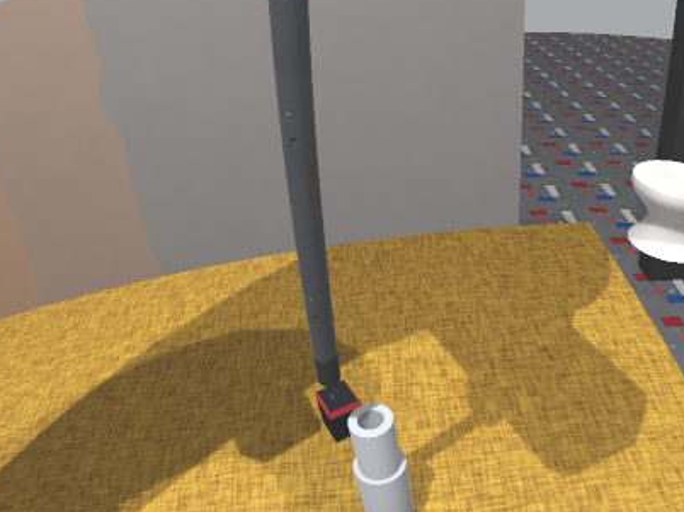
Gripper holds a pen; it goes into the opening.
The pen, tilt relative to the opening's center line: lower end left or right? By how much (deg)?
3 degrees left
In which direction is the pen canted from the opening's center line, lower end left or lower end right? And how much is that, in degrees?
3 degrees left
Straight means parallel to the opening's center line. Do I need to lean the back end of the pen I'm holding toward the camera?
No.
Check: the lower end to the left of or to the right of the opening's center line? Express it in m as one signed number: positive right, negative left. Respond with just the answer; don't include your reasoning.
-0.0104
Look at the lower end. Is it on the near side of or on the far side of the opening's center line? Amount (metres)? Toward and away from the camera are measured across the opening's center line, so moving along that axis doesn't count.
0.0014 m to the near side
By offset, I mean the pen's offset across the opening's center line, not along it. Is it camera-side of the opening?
Yes.
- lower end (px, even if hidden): (329, 379)
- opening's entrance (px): (370, 419)
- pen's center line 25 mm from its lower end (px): (321, 326)
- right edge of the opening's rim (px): (383, 416)
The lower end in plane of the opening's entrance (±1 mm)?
no
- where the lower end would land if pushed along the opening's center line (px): (341, 428)
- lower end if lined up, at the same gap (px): (360, 369)
